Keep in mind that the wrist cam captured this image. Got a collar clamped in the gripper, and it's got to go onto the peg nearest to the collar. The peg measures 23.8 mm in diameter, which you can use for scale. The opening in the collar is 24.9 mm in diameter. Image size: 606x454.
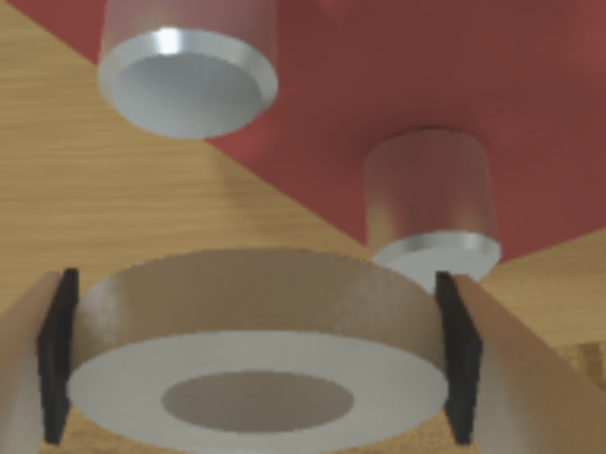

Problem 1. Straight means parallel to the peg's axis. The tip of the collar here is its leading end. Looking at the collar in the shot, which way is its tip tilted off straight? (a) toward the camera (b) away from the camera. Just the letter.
b

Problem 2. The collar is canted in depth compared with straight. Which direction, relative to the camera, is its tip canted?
Away from the camera

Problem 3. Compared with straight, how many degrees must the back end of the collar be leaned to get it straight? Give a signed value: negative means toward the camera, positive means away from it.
+3°

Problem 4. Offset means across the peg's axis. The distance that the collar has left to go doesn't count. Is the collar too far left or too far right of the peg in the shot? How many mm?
Right, 10.0 mm

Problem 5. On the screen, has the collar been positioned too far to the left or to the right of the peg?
It has been positioned too far to the right.

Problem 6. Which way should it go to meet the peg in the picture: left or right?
Left

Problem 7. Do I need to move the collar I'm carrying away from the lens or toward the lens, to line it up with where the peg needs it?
I need to move it toward the lens.

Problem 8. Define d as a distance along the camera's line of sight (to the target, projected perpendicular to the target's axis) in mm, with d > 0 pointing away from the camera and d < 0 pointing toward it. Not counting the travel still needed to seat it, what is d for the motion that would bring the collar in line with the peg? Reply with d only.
-19.5

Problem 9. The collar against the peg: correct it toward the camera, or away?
toward the camera
